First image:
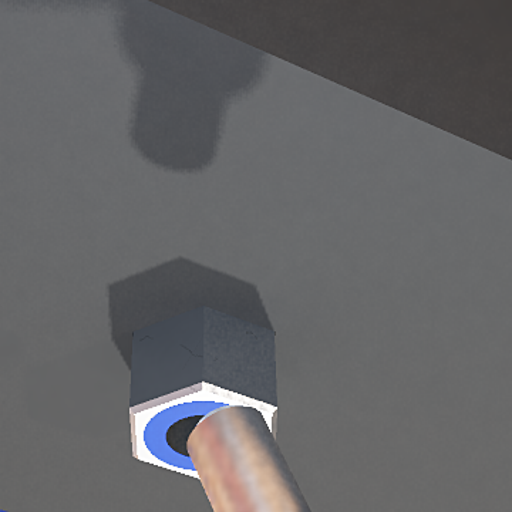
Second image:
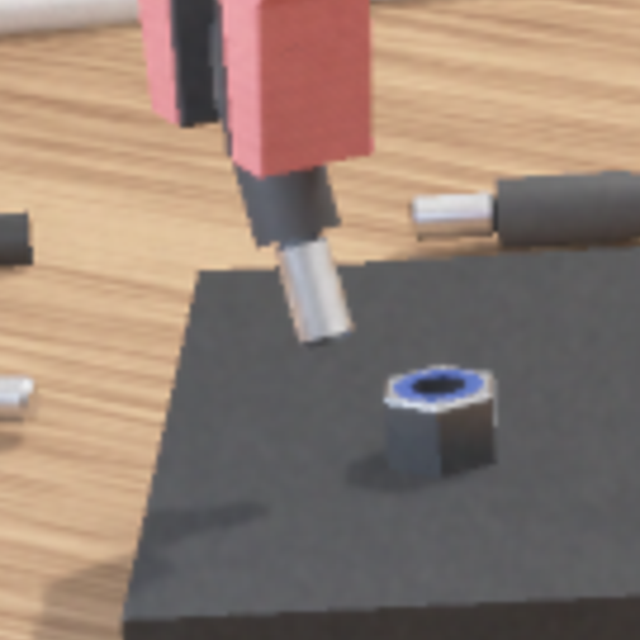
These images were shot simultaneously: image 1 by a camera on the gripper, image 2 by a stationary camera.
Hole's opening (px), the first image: x=203, y=436
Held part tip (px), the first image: x=221, y=425
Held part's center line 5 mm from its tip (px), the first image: x=249, y=484
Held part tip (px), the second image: x=328, y=343
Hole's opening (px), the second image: x=438, y=385
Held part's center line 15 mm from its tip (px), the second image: x=288, y=198
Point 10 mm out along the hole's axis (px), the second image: x=431, y=292
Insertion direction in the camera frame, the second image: [0.08, 0.92, 0.37]
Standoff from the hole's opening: 0.0068 m
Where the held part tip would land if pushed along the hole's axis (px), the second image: x=333, y=406
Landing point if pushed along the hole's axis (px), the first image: x=221, y=343
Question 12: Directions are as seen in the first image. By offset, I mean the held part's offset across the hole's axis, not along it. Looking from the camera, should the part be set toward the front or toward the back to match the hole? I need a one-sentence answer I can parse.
It should be set toward the back.
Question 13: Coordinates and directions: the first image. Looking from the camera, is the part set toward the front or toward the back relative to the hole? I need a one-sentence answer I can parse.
It is set toward the front.
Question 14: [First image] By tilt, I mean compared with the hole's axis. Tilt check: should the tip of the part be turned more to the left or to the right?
right
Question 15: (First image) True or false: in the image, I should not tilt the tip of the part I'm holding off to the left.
True
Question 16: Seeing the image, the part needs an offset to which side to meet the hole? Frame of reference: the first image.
The left
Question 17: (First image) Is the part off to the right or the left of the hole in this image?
The right
